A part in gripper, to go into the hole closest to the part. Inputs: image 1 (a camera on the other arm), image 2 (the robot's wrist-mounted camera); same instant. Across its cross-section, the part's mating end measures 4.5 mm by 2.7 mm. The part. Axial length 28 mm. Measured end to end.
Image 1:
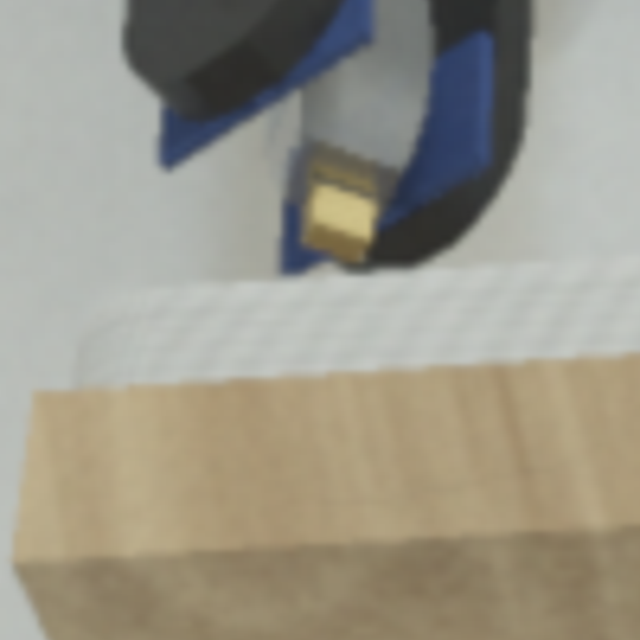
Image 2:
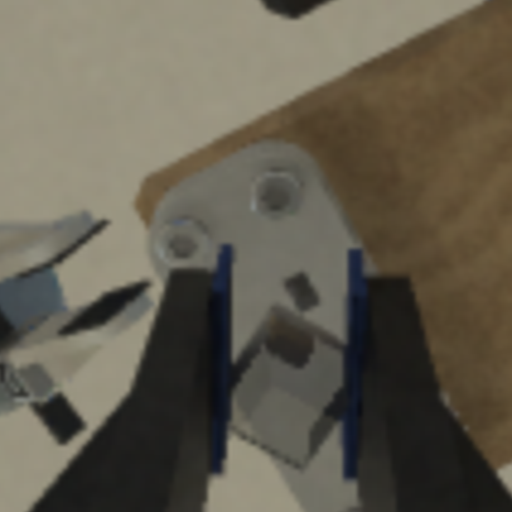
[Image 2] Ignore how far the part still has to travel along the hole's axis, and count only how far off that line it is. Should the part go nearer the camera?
No
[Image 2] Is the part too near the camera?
Yes
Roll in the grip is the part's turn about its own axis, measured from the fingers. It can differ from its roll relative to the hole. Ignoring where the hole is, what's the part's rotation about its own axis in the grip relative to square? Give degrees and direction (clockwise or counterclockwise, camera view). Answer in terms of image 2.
30° clockwise
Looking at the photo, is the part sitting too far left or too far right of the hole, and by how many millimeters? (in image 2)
Too far left, 1.4 mm
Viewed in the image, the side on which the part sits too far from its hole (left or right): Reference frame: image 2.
Left
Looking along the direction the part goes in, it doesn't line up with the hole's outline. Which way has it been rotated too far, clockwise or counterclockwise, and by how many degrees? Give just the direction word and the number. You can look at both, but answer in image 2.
counterclockwise 30
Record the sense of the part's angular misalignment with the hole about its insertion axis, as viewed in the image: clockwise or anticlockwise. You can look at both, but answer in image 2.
anticlockwise
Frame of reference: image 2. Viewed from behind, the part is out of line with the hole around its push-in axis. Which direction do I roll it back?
Clockwise
